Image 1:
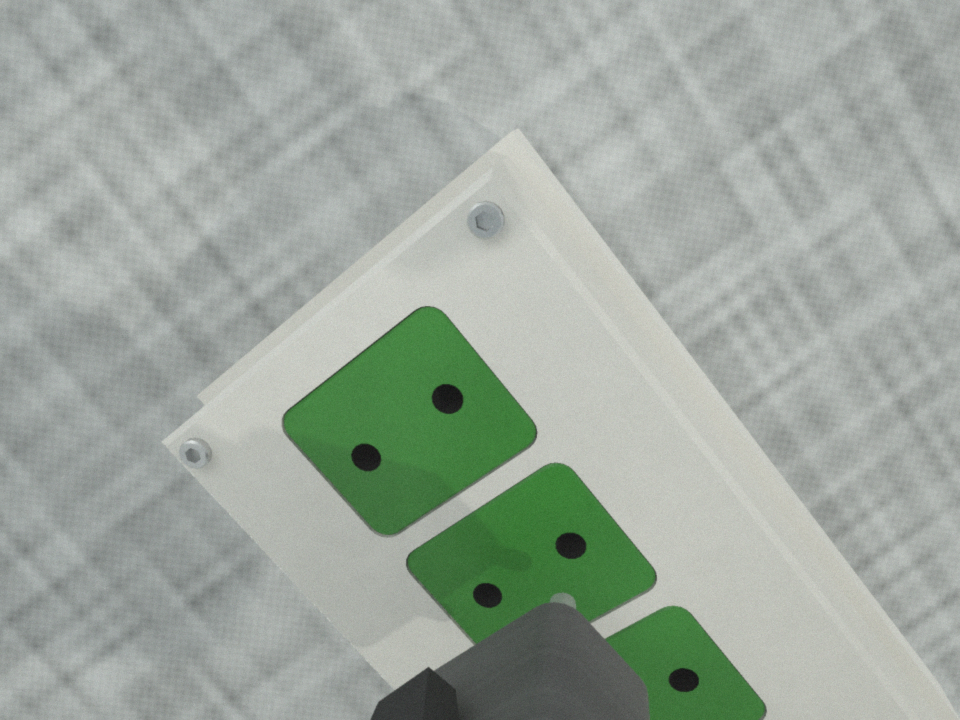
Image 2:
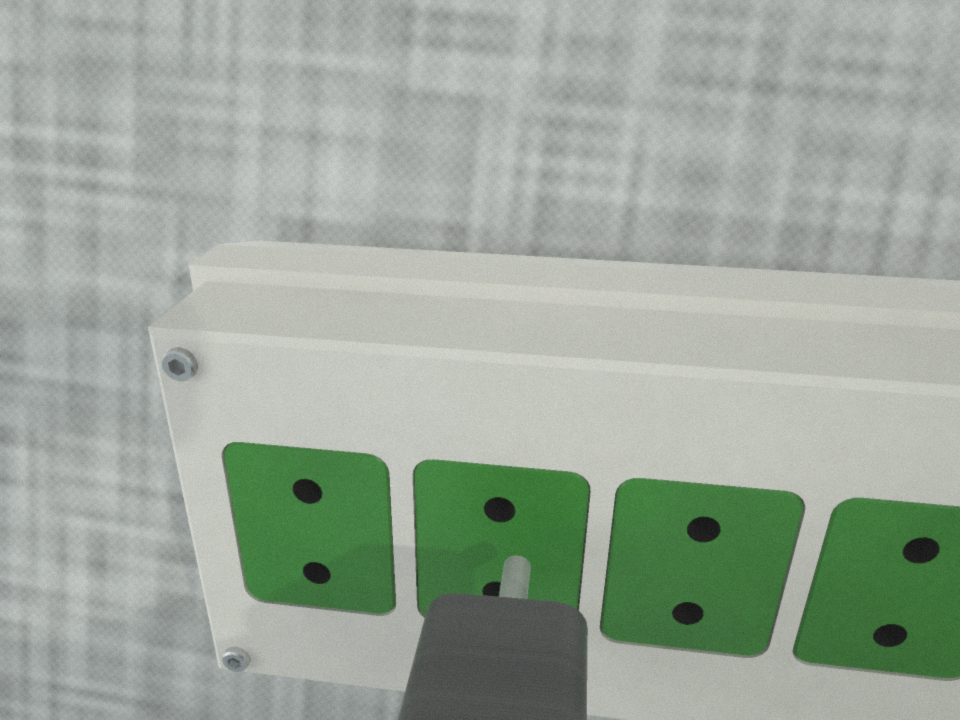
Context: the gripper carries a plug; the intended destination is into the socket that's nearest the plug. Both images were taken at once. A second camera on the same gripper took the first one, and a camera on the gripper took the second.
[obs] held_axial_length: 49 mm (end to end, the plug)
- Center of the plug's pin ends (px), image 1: (519, 628)
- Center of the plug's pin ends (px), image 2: (517, 606)
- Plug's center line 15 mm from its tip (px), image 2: (508, 679)
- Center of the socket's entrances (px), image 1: (528, 571)

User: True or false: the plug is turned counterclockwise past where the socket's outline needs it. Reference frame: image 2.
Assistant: True

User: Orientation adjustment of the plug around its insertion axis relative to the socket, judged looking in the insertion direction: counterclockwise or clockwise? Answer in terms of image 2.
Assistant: clockwise
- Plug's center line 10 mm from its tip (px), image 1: (513, 669)
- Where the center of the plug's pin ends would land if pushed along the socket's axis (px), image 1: (524, 599)
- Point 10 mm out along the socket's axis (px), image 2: (491, 593)

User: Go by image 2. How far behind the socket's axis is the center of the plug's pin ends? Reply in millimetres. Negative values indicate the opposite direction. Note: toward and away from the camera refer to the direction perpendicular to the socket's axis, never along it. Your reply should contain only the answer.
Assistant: 3.9

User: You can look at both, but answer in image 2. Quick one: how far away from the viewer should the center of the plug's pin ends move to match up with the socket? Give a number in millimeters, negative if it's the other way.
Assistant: -3.9
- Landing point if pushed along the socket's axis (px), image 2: (521, 573)
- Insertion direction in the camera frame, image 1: [0.15, -0.33, 0.93]

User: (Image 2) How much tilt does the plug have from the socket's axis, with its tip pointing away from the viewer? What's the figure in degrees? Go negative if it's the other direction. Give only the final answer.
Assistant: 0
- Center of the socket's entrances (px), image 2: (498, 552)
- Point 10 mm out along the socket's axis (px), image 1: (522, 606)

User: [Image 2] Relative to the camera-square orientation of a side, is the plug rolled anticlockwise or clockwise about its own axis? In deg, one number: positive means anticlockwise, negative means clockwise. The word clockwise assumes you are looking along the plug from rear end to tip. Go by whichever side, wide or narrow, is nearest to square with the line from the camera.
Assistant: 5
